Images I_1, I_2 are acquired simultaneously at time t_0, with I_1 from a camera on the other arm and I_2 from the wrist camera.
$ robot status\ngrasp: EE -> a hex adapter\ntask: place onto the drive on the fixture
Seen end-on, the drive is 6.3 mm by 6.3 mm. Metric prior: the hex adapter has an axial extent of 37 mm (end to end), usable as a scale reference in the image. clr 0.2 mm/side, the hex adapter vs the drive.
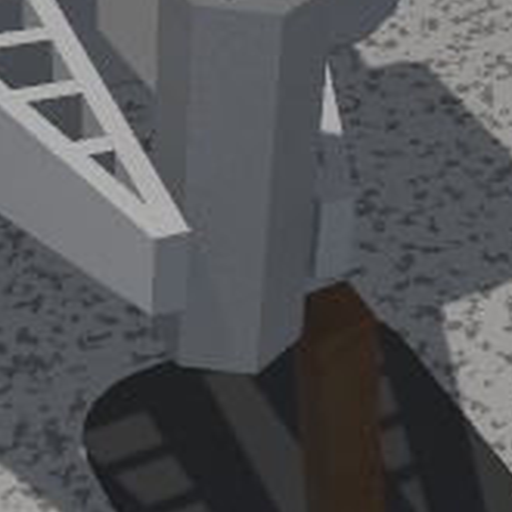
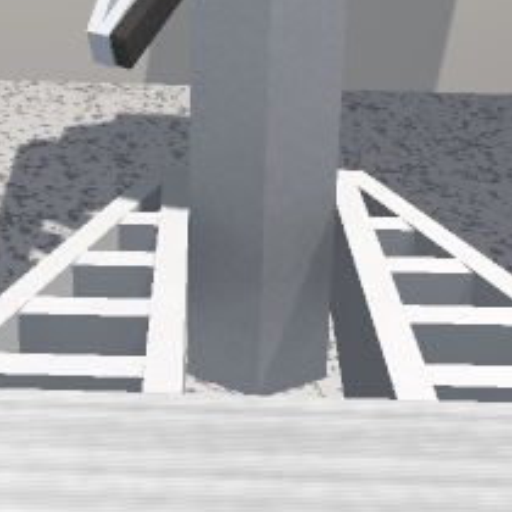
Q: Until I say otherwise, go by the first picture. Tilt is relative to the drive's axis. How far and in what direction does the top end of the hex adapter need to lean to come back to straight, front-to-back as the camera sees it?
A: 2.6° toward the camera
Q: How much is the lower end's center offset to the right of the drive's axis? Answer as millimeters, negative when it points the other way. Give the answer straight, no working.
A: -10
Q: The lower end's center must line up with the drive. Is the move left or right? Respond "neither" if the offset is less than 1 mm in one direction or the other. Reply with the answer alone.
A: right
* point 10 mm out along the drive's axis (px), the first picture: x=326, y=227
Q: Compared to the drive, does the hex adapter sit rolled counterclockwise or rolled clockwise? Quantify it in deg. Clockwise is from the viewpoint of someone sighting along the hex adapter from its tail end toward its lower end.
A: 1.2 deg clockwise
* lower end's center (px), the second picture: x=254, y=356
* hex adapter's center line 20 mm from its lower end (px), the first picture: x=236, y=149
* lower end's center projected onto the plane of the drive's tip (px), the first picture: x=227, y=346
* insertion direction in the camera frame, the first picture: [0.04, 0.74, 0.67]
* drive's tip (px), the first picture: x=331, y=308
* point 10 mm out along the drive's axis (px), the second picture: x=148, y=261
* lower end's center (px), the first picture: x=225, y=330
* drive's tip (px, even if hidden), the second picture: x=132, y=358
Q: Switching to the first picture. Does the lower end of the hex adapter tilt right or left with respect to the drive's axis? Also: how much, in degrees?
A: 7.8 deg left
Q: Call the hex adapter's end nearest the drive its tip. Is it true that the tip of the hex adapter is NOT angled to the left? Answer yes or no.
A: no
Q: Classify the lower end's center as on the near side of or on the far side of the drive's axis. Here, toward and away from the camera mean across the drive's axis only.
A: near side
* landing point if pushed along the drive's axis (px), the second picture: x=250, y=376
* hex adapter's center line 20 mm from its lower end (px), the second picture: x=261, y=150
